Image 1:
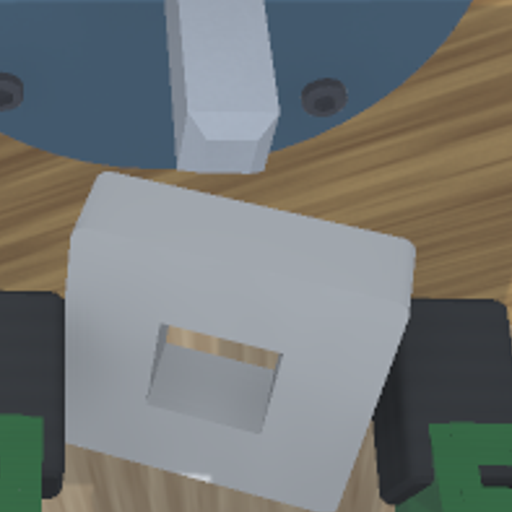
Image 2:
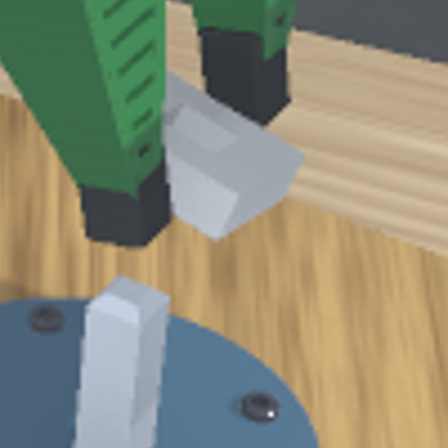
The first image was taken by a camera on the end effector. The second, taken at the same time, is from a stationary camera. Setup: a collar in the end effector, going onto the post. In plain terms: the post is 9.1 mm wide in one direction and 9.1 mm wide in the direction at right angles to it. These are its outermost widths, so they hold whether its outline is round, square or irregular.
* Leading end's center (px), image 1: (228, 317)
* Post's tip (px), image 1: (228, 157)
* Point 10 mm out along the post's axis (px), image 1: (236, 236)
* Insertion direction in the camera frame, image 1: [0.01, -0.82, 0.57]
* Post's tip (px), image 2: (129, 290)
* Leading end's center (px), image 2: (175, 173)
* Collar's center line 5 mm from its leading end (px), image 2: (189, 144)
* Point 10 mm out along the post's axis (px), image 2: (134, 237)
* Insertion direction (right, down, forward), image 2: [0.02, 0.82, 0.58]
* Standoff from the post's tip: 21.9 mm
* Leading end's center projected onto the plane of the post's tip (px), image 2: (162, 292)
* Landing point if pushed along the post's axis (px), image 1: (210, 128)
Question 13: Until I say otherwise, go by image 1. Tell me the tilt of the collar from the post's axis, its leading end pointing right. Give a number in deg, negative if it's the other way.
14
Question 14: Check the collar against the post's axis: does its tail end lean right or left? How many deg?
14° left
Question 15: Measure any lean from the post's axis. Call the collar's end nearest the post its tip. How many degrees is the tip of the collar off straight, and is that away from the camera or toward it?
17°, away from the camera
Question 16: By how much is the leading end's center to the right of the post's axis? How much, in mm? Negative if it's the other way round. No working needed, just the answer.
-1.5
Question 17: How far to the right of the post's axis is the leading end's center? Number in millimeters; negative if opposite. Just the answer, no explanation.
-1.5
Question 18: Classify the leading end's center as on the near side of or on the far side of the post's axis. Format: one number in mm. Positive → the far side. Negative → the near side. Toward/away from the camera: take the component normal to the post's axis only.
-4.6
